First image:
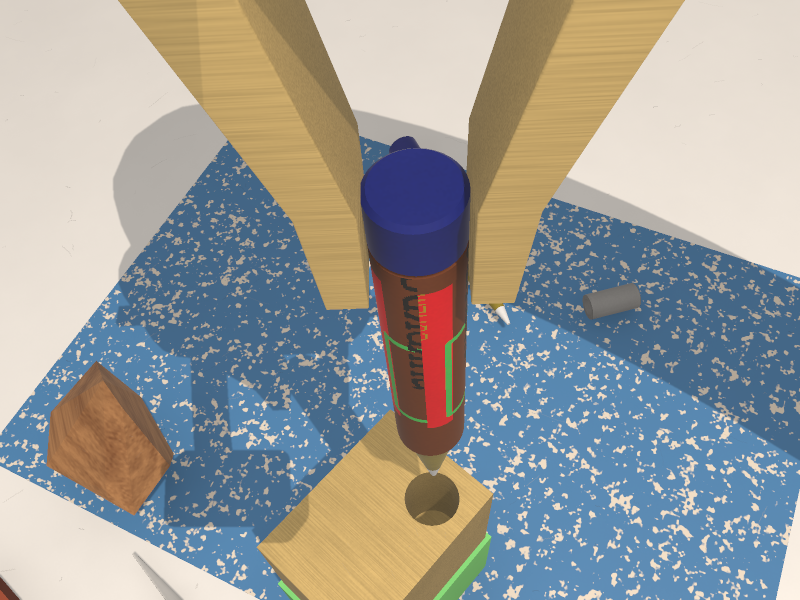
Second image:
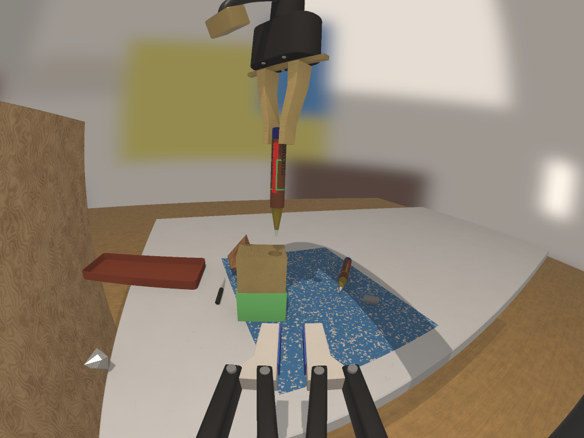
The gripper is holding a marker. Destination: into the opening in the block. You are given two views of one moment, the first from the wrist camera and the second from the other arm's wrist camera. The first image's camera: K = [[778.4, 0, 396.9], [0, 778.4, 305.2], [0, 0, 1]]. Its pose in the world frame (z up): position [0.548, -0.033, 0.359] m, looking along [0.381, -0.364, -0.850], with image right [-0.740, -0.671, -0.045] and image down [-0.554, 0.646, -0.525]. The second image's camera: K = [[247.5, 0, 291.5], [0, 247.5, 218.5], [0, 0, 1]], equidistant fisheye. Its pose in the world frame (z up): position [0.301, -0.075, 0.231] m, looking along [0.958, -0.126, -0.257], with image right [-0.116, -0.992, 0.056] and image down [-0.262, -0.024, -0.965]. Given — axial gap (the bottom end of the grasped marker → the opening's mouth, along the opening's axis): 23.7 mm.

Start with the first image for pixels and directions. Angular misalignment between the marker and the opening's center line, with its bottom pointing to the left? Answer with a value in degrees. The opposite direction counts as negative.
-1.0
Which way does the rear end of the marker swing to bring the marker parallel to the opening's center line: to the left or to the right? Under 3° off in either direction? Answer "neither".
neither
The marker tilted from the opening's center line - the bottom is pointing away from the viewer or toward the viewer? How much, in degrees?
Away, 0.3°
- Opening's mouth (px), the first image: [432, 498]
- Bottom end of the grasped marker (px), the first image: [433, 473]
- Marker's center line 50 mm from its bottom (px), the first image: [429, 407]
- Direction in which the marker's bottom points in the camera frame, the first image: [0.06, 0.52, 0.85]
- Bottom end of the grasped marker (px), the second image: [276, 236]
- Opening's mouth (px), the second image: [275, 253]
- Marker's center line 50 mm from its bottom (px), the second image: [277, 198]
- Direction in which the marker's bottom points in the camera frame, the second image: [-0.04, 0.97, 0.25]
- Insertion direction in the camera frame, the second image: [-0.06, 0.96, 0.26]
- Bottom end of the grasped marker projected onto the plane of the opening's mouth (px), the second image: [275, 253]
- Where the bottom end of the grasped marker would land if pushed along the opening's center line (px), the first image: [434, 497]
